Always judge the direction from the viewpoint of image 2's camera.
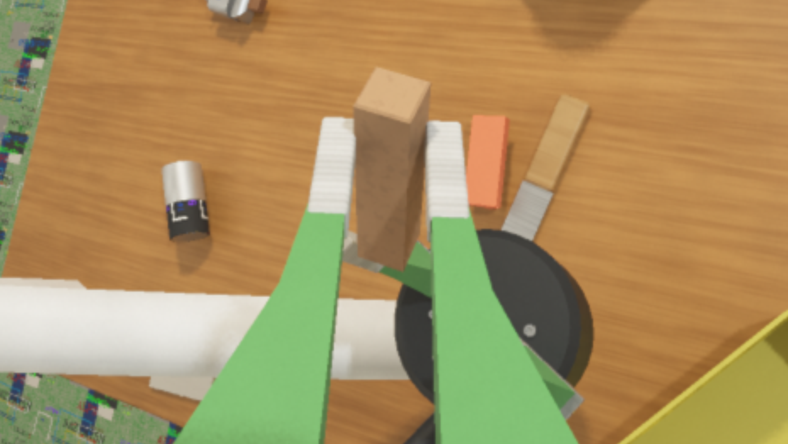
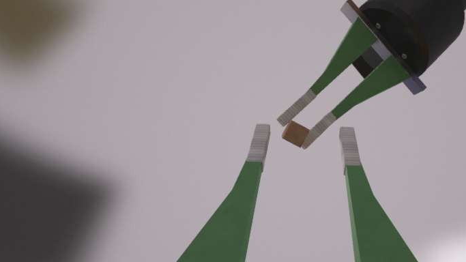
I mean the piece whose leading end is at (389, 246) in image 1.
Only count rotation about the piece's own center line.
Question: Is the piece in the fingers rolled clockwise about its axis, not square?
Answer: No
